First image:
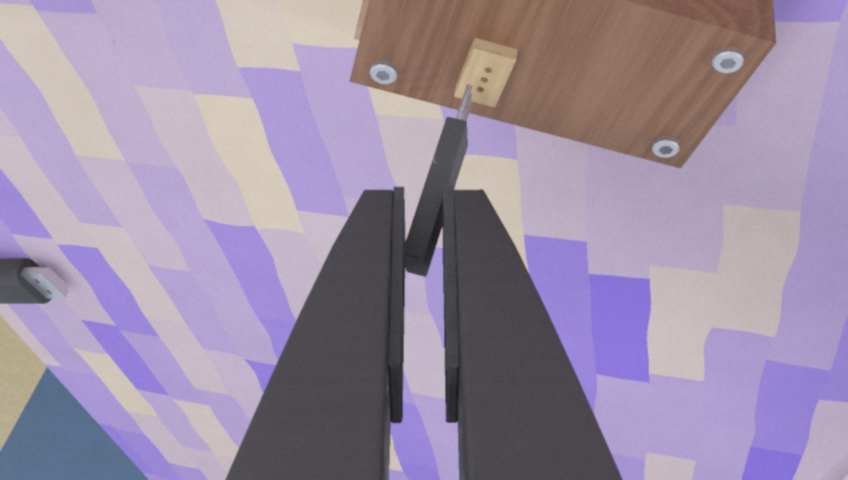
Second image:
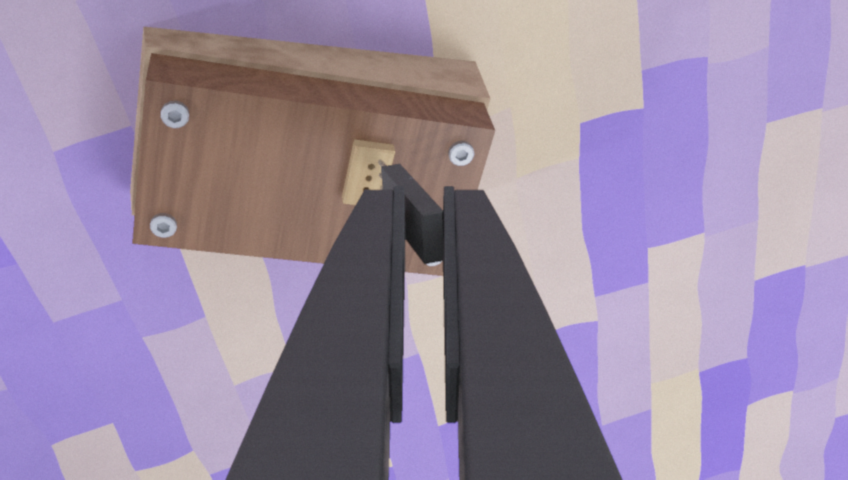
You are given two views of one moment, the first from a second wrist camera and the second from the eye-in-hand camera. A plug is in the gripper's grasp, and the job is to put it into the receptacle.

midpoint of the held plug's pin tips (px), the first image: x=469, y=93
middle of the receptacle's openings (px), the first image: x=484, y=80
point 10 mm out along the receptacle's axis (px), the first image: x=477, y=124
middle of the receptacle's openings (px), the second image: x=368, y=178
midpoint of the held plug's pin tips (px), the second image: x=381, y=174
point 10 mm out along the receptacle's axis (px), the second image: x=374, y=207
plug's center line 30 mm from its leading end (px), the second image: x=428, y=232
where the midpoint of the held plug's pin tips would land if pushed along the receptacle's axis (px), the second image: x=380, y=170
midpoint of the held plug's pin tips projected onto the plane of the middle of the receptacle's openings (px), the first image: x=470, y=86
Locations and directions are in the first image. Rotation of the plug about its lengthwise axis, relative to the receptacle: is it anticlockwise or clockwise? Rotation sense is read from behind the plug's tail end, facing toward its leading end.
anticlockwise
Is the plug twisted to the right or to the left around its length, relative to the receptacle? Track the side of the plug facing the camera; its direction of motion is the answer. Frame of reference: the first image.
left
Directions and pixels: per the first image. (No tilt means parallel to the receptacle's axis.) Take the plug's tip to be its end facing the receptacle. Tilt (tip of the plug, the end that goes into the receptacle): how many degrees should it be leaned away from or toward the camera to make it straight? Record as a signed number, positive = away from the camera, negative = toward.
13°
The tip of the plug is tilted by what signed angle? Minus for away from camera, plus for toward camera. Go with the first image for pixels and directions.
+13°
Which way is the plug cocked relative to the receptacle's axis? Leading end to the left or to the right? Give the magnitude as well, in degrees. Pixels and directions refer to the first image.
right, 8°
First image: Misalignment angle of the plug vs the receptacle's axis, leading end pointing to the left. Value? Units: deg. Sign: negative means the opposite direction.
-8
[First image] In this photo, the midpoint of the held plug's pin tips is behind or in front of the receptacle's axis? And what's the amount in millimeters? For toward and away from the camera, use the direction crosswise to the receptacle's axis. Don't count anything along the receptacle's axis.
behind, 2 mm
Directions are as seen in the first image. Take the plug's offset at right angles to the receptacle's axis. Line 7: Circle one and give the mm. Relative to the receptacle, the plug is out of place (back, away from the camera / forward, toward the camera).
Back, away from the camera, 2 mm
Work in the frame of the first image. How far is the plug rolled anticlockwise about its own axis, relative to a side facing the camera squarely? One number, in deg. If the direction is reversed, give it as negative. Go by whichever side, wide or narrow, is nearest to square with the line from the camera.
+10
